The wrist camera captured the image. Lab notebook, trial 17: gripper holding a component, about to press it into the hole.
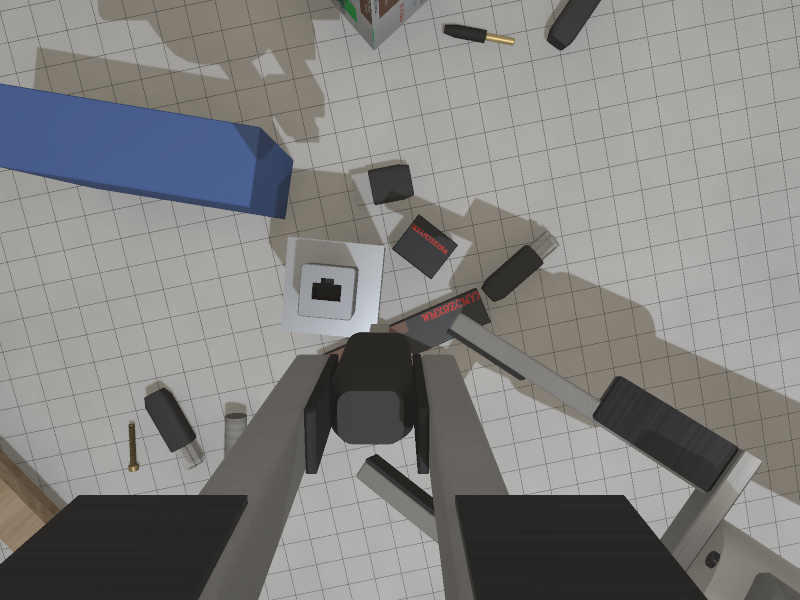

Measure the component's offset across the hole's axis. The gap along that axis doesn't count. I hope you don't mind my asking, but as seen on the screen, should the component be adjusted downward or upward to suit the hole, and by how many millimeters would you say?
Upward, 8.9 mm
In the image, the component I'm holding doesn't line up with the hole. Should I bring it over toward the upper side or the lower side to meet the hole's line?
upper
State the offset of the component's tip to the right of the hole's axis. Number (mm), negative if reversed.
+23.3
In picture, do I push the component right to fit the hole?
No
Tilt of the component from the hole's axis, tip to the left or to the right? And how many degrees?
1.0° right
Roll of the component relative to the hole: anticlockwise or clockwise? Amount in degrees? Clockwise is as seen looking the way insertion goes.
5.5° anticlockwise
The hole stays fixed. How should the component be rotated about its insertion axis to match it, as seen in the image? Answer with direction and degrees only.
clockwise 5.5 degrees
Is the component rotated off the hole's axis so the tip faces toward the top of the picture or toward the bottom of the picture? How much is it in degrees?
4.4° up
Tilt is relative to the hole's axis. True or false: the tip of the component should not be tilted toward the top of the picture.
True
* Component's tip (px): [380, 343]
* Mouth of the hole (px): [326, 292]
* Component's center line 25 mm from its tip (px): [376, 370]
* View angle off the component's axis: 14.1°
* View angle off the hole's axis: 7.7°
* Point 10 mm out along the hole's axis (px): [323, 293]
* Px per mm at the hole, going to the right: 2.4
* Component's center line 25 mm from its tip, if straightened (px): [378, 361]
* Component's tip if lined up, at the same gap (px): [294, 311]
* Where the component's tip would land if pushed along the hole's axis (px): [383, 313]
